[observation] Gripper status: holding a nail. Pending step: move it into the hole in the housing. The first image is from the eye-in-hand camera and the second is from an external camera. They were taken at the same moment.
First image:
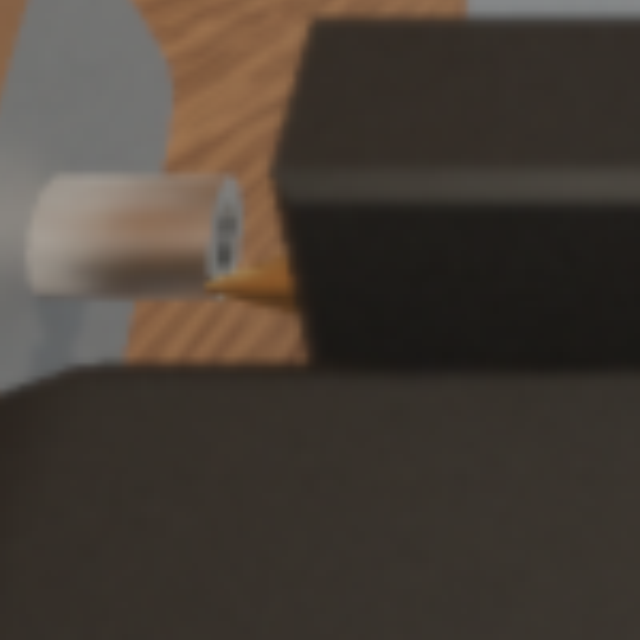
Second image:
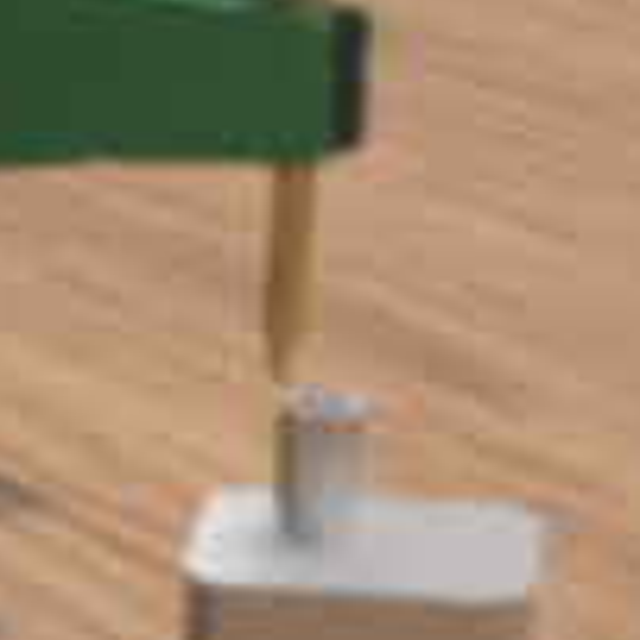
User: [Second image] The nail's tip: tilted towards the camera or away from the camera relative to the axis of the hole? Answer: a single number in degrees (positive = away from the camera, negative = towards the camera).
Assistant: -3.7

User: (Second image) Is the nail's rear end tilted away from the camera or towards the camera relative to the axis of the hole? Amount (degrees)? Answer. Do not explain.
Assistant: 3.7° away

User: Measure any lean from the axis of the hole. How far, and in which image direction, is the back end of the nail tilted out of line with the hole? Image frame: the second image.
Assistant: 1.8° to the right

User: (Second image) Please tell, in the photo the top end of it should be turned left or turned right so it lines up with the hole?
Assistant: left

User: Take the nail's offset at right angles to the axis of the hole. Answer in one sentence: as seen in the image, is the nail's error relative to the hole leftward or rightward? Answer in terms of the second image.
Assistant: Its error is leftward.

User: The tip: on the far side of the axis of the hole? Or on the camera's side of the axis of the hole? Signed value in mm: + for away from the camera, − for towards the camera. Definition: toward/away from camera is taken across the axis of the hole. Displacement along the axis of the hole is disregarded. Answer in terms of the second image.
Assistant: +4.3
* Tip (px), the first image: [204, 286]
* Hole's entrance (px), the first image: [226, 237]
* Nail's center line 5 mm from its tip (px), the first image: [270, 283]
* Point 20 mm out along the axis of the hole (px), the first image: [476, 237]
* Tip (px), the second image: [277, 390]
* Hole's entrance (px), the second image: [322, 403]
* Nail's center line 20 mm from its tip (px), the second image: [292, 203]
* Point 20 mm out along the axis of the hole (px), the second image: [331, 217]
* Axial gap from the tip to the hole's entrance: 0.2 mm
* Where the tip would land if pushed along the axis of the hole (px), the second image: [277, 391]
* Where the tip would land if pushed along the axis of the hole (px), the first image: [202, 286]

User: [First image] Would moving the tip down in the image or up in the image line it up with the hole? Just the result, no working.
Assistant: Up

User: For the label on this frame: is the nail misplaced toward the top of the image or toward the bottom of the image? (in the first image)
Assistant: Bottom
